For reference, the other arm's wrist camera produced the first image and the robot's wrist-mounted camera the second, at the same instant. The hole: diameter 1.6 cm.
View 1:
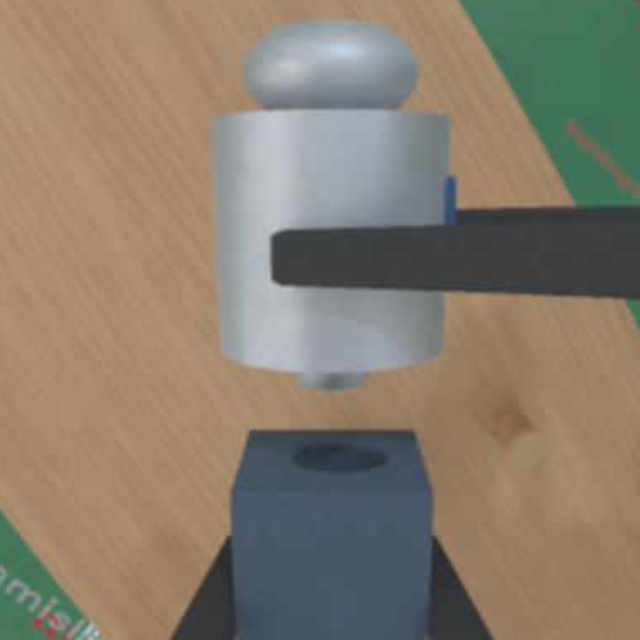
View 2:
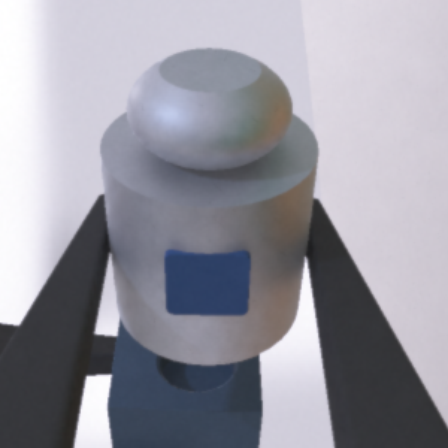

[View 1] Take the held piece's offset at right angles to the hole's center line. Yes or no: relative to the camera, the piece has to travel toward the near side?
Yes
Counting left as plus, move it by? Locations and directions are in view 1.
-1.3 mm
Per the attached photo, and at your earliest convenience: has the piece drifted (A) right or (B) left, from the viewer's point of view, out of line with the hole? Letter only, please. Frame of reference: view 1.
B
